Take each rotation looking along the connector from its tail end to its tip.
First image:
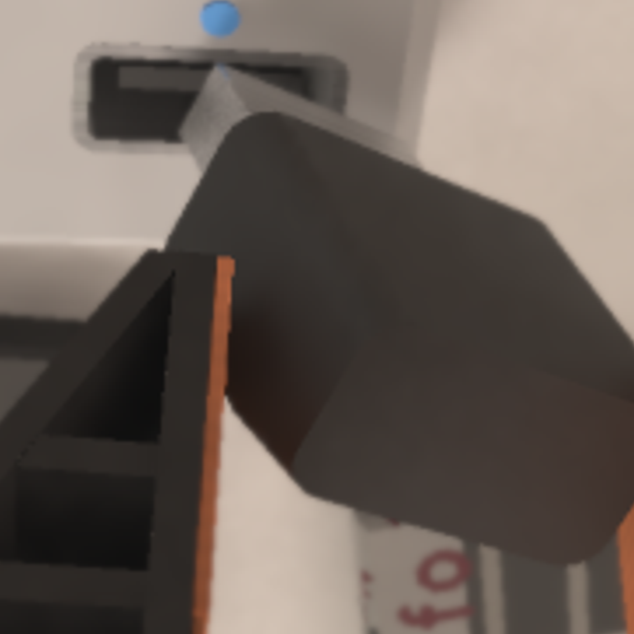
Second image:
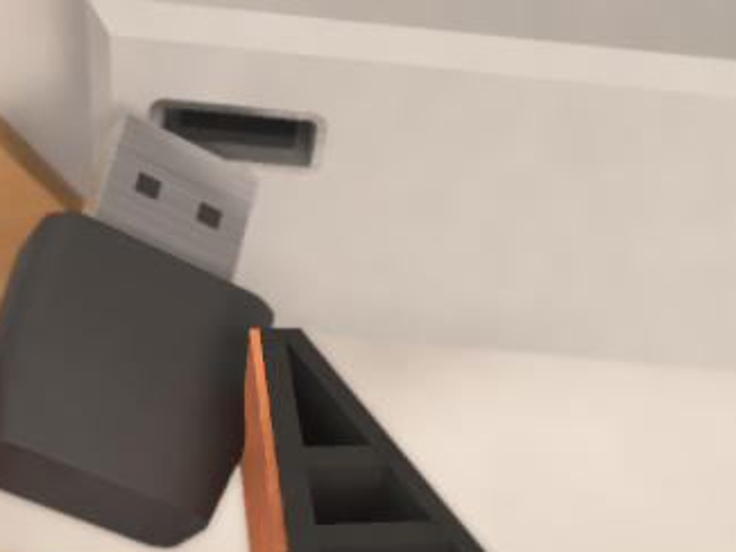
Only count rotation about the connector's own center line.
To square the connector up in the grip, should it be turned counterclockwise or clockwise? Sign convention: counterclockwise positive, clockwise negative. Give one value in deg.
22.6
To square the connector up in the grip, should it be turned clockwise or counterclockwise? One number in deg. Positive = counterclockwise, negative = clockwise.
22.6
